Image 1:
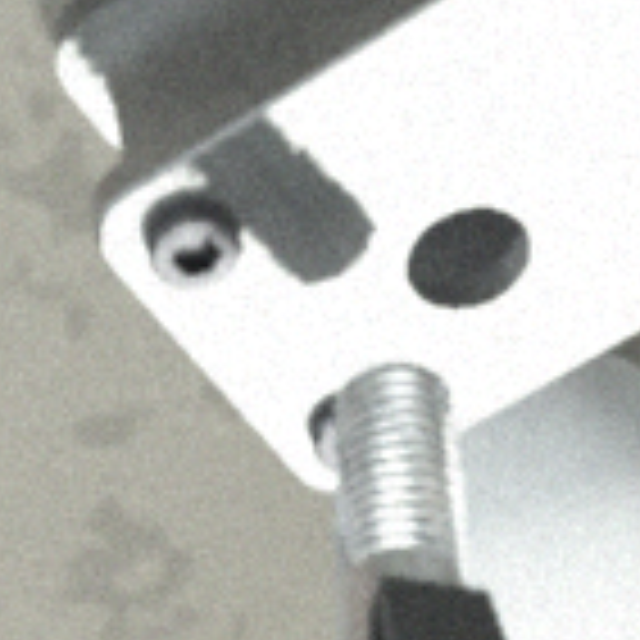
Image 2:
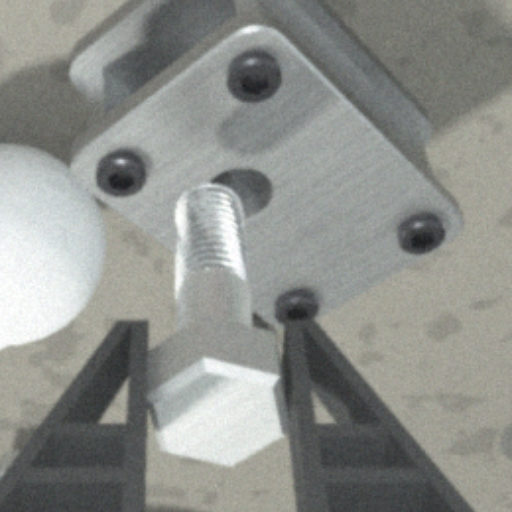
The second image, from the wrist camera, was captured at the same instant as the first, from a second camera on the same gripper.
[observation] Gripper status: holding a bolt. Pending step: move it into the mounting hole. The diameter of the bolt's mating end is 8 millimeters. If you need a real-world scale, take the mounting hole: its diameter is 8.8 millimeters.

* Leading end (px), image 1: x=394, y=400
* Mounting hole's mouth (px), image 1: x=468, y=259
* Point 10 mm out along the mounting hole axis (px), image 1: x=504, y=358
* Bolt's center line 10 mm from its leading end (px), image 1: x=398, y=513
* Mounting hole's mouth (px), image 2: x=238, y=193
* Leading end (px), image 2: x=209, y=210
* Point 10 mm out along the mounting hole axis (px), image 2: x=247, y=250
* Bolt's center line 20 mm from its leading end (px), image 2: x=214, y=319
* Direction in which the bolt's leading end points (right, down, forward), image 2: [0.00, -0.62, 0.78]
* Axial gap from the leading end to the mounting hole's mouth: 8.9 mm
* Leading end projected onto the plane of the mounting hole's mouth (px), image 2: x=203, y=160
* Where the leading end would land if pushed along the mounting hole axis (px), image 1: x=367, y=311
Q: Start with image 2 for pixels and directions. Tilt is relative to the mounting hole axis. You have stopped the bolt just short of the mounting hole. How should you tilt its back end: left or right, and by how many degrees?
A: Right, 3°
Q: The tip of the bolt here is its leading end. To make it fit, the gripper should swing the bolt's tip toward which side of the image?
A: Left
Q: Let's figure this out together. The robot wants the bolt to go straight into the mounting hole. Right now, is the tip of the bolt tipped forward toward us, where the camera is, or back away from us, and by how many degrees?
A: Back away from us, 10 degrees.
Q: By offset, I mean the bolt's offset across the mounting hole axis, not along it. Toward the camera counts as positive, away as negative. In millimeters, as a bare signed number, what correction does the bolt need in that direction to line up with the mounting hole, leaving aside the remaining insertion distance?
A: -6.5
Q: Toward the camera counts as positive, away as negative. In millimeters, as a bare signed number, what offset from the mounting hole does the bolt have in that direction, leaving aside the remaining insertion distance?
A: 6.5
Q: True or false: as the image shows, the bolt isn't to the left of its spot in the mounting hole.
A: False
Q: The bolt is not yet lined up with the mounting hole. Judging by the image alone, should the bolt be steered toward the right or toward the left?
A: Toward the right
